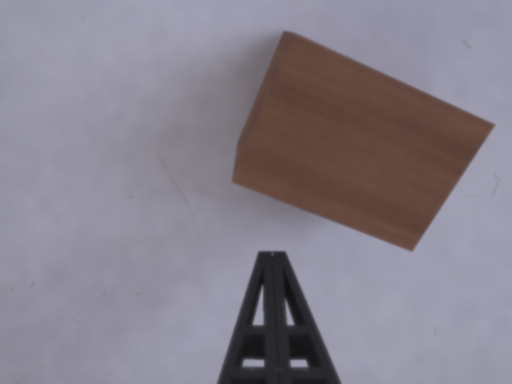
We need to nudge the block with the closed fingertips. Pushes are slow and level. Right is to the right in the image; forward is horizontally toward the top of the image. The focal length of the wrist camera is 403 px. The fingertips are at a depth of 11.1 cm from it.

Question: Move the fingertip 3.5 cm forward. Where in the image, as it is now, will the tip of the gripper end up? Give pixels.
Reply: (273, 137)

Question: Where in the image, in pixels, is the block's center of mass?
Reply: (344, 134)

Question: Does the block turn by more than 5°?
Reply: Yes
